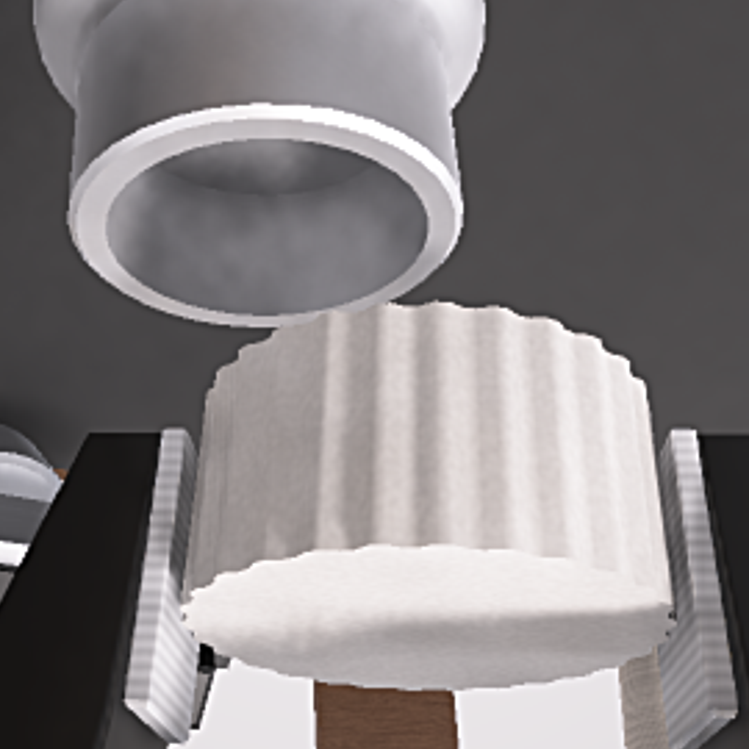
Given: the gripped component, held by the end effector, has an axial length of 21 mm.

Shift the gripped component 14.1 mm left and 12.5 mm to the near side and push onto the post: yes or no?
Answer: No. Tilt the gripped component's rear end 5 degrees right and 5 degrees to the far side, pivoting on its leading end. Then make that move, and guide it straight on.

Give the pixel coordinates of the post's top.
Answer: (269, 239)

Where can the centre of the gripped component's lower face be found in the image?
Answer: (424, 424)

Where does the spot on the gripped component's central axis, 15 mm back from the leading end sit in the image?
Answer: (425, 567)

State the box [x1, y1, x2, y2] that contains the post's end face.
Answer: [76, 118, 454, 326]

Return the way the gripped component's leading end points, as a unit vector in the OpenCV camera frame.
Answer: [0.03, -0.85, 0.52]

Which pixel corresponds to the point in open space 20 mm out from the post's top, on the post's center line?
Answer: (274, 432)

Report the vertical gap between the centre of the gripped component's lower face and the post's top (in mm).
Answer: 15.0

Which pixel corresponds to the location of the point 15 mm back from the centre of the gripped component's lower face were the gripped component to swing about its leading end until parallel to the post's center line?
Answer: (438, 571)

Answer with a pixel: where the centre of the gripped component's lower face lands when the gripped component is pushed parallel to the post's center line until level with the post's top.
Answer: (412, 294)

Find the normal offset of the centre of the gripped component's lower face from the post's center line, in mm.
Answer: 18.8

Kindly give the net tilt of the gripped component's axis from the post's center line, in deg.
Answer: 7
